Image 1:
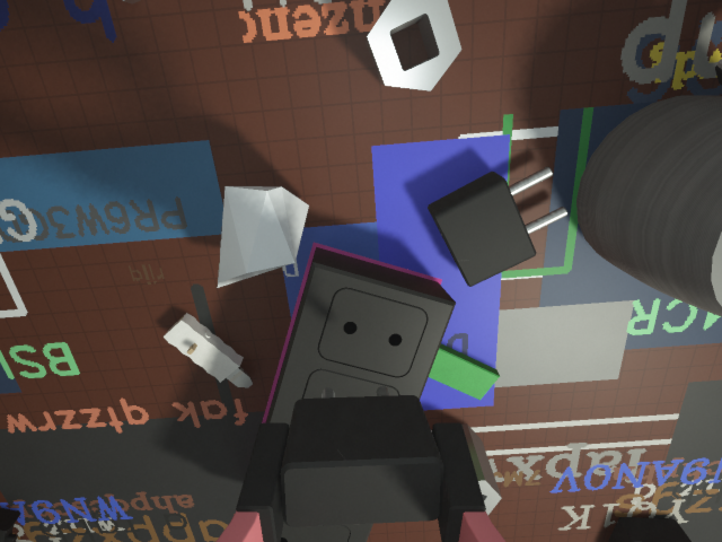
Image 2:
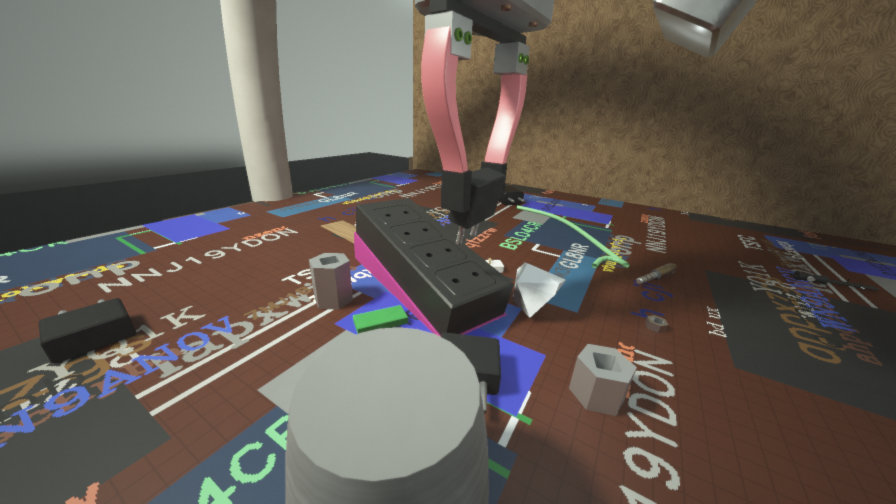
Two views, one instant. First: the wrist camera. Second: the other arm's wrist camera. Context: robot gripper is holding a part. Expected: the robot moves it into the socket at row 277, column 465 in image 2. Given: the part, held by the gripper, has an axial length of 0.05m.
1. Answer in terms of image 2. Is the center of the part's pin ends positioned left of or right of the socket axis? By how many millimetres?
6.1 mm left

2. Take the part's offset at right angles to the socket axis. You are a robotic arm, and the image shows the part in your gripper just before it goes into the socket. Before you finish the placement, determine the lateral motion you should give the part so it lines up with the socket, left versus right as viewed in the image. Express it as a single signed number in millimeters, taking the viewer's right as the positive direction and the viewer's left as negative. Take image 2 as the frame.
+6.1 mm

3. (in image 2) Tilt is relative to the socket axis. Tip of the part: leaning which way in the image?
Left

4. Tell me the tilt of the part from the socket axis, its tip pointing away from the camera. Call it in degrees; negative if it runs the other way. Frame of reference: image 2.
+1

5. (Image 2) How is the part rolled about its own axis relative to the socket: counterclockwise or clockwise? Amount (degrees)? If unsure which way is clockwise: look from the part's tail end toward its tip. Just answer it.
18 deg counterclockwise

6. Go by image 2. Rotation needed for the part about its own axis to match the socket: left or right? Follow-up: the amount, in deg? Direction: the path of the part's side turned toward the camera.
18 deg left

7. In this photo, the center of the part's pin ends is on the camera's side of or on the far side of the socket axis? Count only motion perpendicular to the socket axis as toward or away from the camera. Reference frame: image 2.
Far side

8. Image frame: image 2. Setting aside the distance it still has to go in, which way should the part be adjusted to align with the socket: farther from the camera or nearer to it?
Nearer
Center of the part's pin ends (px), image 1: [355, 391]
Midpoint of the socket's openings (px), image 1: [372, 334]
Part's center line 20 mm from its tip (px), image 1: [357, 423]
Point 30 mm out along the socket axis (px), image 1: [381, 369]
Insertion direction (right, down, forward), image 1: [-0.06, -0.24, 0.97]
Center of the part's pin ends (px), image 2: [465, 239]
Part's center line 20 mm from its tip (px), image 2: [472, 215]
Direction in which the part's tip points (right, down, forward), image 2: [-0.19, 0.82, 0.55]
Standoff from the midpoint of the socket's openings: 24.6 mm
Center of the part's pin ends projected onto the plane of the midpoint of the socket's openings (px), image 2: [460, 266]
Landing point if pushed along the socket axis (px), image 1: [352, 360]
